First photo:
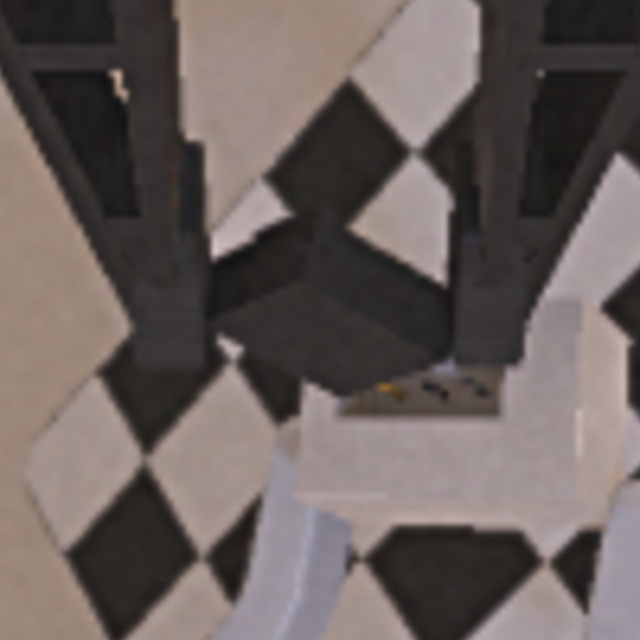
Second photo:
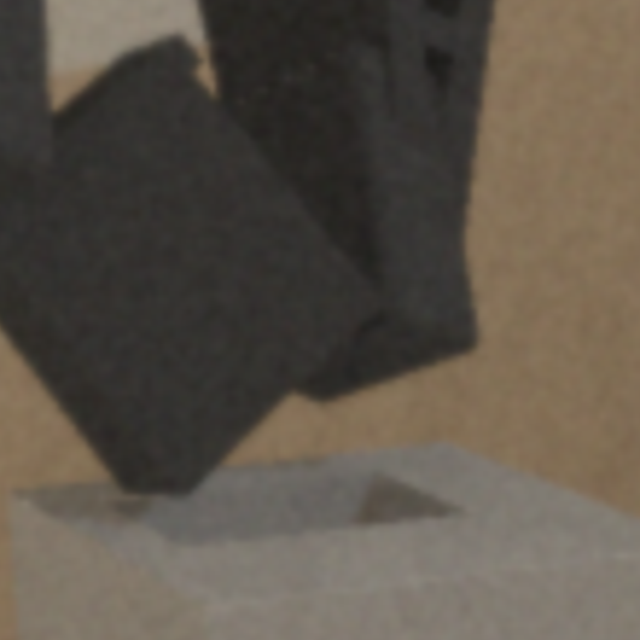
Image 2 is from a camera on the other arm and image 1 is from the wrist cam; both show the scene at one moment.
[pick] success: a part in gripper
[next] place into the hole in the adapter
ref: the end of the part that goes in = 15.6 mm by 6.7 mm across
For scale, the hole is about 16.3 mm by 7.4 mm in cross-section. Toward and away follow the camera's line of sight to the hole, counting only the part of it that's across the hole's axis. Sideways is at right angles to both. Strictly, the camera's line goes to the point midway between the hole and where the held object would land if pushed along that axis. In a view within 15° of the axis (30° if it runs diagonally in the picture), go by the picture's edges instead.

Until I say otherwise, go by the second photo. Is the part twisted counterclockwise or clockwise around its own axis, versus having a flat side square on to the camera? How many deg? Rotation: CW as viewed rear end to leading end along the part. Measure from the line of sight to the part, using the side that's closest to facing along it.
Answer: 24 deg counterclockwise
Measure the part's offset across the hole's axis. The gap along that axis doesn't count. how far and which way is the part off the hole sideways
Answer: 0.9 mm left
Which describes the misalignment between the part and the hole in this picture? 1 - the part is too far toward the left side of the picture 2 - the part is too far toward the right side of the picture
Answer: 1
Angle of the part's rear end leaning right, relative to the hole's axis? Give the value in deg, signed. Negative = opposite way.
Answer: -35
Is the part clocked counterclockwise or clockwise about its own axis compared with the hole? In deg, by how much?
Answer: 0 deg
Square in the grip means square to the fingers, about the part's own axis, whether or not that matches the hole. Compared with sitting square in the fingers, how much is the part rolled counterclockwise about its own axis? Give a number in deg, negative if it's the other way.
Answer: -21
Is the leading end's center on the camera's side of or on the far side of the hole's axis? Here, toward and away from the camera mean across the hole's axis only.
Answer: far side
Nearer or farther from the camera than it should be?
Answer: farther
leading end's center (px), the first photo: (401, 350)
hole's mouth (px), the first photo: (419, 379)
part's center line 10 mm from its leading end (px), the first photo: (314, 301)
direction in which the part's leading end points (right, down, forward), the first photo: [0.78, 0.42, 0.47]
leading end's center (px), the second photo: (256, 401)
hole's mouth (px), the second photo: (285, 508)
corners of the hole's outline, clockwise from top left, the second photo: (103, 503), (377, 471), (473, 513), (183, 547)
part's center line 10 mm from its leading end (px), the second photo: (127, 237)
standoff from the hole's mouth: 4.8 mm
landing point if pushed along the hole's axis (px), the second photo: (265, 498)
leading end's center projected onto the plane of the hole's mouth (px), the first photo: (420, 362)
